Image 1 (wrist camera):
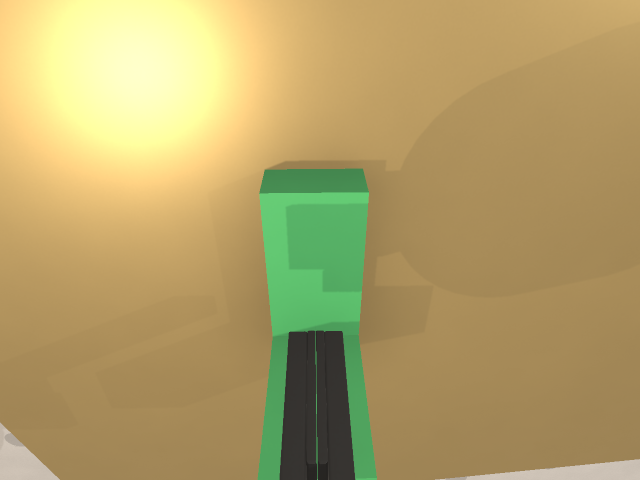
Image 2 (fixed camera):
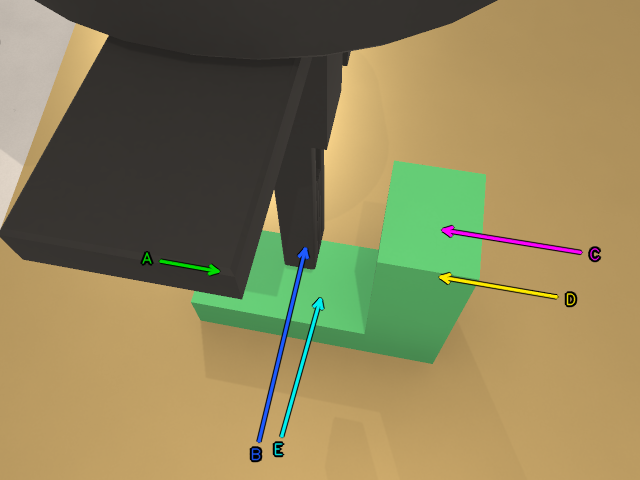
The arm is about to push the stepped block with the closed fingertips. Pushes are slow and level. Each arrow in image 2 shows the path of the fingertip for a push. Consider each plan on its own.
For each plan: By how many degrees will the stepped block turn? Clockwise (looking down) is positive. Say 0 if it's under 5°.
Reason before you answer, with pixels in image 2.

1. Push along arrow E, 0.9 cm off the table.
Center of mass: (364, 278)
Path: (281, 436) to (320, 299)
Looking along the push, its line passes 1.5 cm left of the center of mass.
Pushing on the left turns it clockwise.
Answer: 26

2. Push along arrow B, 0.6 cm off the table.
Center of mass: (364, 278)
Path: (259, 441) to (305, 249)
Looking along the push, its line passes 2.6 cm left of the center of mass.
Pushing on the left turns it clockwise.
Answer: 49
